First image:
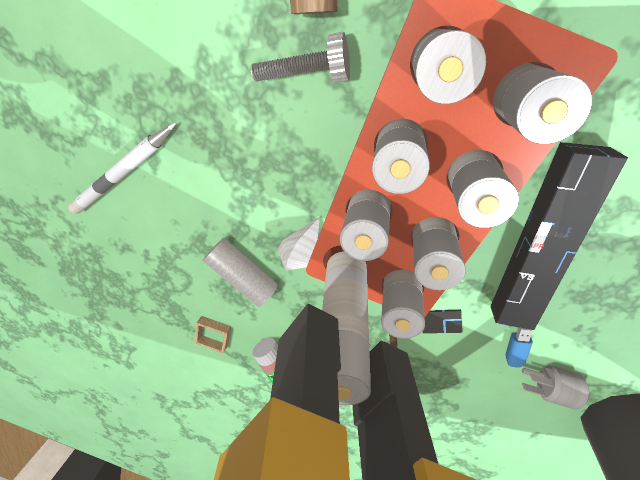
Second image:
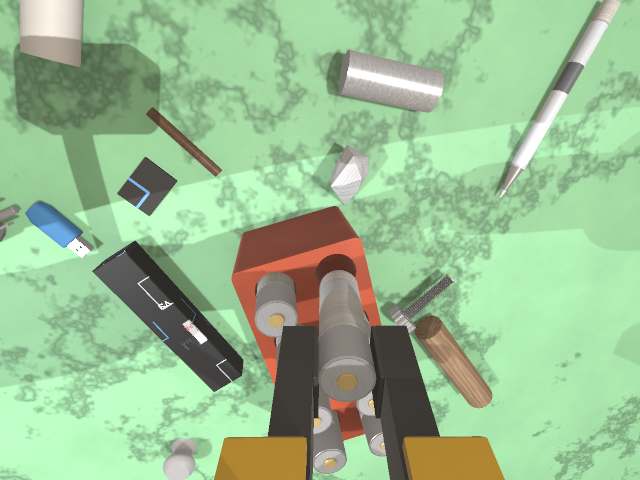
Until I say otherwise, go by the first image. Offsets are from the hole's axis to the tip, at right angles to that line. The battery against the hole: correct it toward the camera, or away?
away
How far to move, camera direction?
4.4 mm away from the camera.
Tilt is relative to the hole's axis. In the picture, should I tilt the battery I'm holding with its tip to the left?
No
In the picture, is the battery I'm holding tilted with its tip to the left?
Yes
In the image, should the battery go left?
Yes
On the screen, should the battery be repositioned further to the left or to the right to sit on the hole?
It should be repositioned further to the left.
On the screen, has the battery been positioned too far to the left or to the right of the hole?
It has been positioned too far to the right.
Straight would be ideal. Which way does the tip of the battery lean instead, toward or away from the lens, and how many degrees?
Toward the lens, 4°
